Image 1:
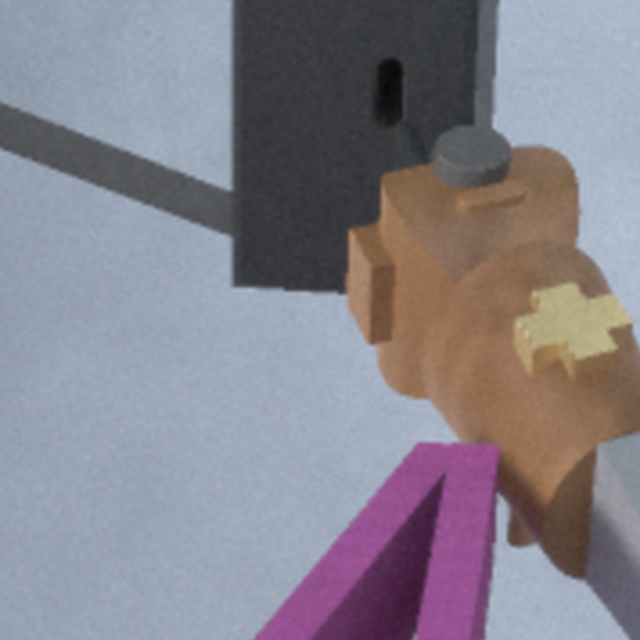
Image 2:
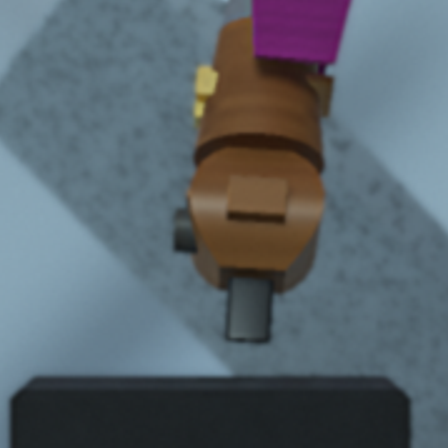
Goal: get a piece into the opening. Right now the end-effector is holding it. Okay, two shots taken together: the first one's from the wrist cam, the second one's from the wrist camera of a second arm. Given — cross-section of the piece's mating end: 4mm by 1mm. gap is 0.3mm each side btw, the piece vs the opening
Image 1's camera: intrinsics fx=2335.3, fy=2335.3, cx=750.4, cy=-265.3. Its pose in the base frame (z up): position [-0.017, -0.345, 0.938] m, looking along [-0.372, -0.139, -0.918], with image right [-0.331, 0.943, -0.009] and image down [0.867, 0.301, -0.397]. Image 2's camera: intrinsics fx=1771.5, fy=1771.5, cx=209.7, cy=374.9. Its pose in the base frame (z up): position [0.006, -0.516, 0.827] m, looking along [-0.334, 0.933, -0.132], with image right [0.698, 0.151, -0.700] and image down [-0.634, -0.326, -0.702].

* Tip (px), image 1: (402, 149)
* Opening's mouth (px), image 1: (389, 95)
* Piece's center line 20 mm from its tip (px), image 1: (539, 372)
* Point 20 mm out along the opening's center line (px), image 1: (333, 299)
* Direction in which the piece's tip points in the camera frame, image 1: [-0.46, -0.42, 0.78]
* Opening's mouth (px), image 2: (228, 379)
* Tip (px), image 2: (247, 340)
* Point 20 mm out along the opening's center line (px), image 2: (228, 139)
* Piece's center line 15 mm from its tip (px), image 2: (257, 184)
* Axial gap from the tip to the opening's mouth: 3.2 mm
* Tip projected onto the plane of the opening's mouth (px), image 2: (247, 378)
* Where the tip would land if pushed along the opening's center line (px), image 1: (409, 120)

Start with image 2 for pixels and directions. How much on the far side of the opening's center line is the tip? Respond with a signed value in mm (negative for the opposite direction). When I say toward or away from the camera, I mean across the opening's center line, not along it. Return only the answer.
1.2

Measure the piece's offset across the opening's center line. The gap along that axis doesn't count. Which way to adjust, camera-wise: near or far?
Near.

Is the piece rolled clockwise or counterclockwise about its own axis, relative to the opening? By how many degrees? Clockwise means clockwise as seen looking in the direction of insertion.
0.0°

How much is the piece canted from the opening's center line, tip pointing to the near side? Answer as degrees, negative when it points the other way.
27.6

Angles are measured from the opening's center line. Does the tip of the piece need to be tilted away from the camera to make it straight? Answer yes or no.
yes

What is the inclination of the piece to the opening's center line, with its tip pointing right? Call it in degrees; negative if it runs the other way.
-3.3

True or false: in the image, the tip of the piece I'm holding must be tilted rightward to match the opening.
True

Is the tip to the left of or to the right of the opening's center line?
Right

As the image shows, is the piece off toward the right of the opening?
Yes
